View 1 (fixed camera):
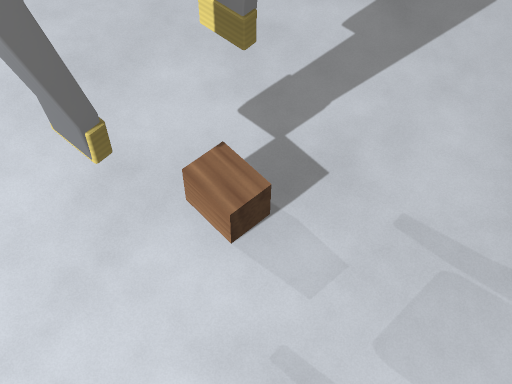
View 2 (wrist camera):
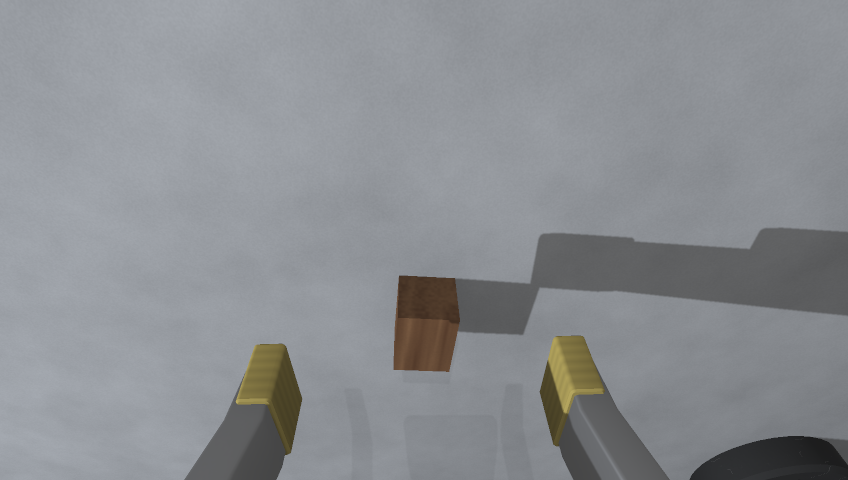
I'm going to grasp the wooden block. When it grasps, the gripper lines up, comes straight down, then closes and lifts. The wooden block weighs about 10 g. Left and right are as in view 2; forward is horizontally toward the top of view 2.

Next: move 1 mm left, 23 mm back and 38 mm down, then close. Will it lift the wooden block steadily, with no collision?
Yes.

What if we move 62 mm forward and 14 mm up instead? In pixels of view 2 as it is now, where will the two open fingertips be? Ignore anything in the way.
(215, 225) and (623, 215)

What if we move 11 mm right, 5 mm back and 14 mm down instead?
(342, 344) and (566, 338)

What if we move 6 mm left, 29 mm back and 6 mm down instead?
(296, 411) and (509, 405)
